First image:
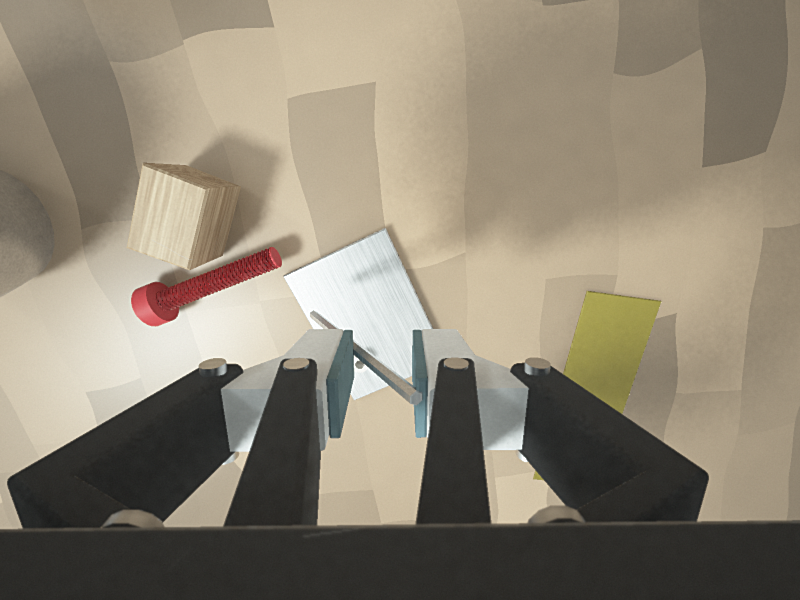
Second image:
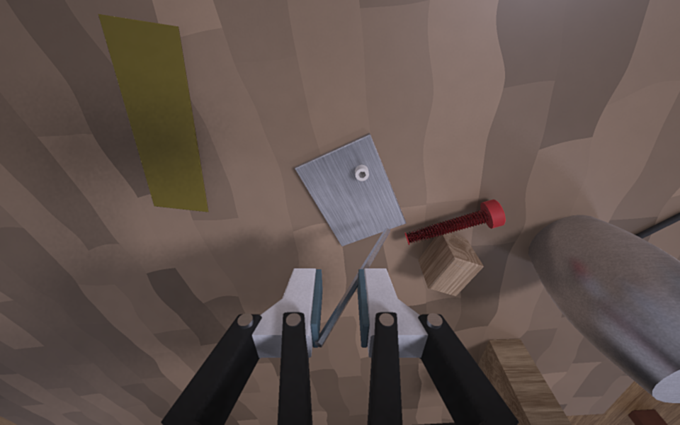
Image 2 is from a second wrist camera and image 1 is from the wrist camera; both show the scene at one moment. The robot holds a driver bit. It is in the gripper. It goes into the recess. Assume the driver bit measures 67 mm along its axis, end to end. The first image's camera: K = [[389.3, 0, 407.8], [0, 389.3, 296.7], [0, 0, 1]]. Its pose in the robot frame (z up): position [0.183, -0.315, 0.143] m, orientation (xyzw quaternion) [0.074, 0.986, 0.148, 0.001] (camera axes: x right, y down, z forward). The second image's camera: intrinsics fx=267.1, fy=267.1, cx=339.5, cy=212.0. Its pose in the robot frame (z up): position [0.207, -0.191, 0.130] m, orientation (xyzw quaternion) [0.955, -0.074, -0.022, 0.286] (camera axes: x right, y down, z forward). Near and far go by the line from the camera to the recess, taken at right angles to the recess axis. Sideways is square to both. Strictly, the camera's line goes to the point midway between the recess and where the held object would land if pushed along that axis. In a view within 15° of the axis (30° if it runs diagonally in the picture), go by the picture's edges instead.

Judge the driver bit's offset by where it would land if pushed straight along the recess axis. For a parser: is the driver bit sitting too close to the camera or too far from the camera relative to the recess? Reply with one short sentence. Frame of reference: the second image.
It is too far from the camera.
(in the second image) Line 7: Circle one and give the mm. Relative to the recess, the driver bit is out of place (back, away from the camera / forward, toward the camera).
Back, away from the camera, 27.4 mm
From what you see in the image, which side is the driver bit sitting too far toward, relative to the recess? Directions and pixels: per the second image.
The right
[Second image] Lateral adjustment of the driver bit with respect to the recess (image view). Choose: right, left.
Left
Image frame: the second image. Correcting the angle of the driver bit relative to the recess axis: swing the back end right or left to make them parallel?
right
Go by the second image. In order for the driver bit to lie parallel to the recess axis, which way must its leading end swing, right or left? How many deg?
left, 28°
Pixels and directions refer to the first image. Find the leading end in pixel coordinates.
(313, 314)
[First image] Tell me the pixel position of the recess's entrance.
(359, 364)
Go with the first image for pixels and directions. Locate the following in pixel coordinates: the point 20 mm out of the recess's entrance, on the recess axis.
(353, 392)
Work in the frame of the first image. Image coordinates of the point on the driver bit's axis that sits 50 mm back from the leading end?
(378, 367)
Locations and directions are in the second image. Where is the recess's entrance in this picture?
(362, 174)
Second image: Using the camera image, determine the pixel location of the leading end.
(387, 230)
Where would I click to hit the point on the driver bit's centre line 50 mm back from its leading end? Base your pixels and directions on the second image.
(341, 306)
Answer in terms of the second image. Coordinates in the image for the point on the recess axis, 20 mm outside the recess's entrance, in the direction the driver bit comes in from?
(365, 194)
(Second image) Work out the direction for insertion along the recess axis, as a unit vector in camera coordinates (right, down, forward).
[0.00, -0.55, 0.84]
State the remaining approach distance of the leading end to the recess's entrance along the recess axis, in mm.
12.6 mm
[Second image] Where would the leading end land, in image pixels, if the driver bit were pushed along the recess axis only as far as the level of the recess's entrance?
(384, 216)
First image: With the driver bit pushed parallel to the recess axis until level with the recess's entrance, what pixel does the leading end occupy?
(320, 302)
